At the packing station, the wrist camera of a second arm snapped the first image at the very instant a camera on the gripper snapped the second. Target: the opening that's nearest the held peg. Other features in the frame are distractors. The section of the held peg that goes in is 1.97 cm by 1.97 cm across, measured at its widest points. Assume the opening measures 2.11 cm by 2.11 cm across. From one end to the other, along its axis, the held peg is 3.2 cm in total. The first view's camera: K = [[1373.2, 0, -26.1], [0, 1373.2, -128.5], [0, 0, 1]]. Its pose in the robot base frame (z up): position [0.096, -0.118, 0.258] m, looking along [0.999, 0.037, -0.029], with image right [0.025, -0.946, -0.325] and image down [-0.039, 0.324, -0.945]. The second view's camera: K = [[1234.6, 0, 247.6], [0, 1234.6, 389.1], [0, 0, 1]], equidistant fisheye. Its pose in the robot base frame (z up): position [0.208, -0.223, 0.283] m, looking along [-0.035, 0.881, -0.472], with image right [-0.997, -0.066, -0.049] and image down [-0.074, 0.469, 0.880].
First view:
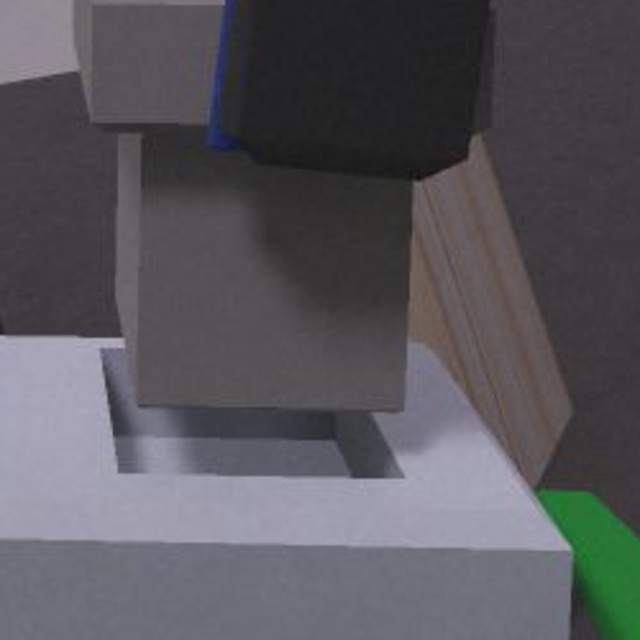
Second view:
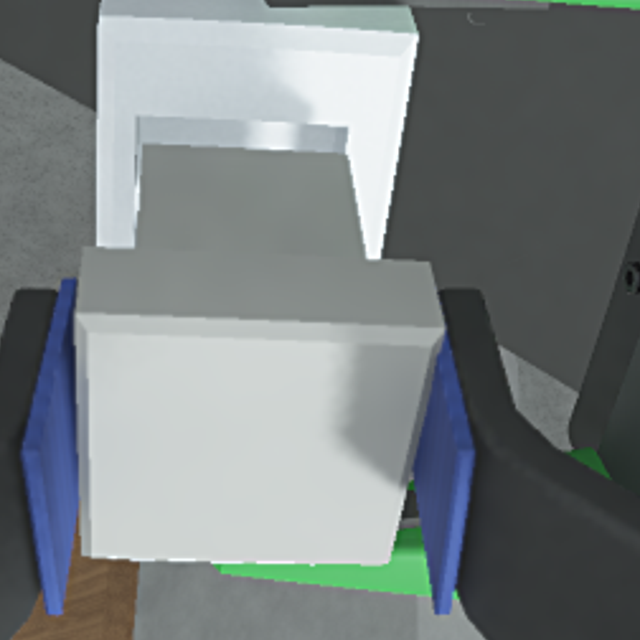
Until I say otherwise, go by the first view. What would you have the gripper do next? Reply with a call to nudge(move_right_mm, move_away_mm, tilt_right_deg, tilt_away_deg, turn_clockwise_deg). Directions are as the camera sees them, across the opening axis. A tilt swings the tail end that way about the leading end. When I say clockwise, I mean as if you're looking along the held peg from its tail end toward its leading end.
nudge(-0.6, 0.0, 0, 0, 0)
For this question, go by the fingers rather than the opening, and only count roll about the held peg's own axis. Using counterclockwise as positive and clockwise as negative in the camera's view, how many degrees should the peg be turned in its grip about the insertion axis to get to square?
+4°
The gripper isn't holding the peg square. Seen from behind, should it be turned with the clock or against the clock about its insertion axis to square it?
It should be turned against the clock.
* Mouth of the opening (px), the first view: (238, 407)
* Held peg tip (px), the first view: (246, 354)
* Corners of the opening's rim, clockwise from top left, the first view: (99, 348), (338, 352), (406, 479), (118, 473)
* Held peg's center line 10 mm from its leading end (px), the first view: (250, 234)
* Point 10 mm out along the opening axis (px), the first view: (241, 288)
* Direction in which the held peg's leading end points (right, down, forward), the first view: [-0.01, 1.00, 0.09]
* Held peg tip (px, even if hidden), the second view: (238, 229)
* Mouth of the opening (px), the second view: (236, 208)
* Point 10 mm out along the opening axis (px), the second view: (238, 266)
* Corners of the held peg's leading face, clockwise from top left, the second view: (147, 145), (342, 154), (320, 306), (142, 298)
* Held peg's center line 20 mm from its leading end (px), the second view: (244, 360)
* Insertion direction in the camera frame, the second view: [-0.03, -0.68, 0.74]
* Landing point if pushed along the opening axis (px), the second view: (237, 203)
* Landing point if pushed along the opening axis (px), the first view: (245, 408)
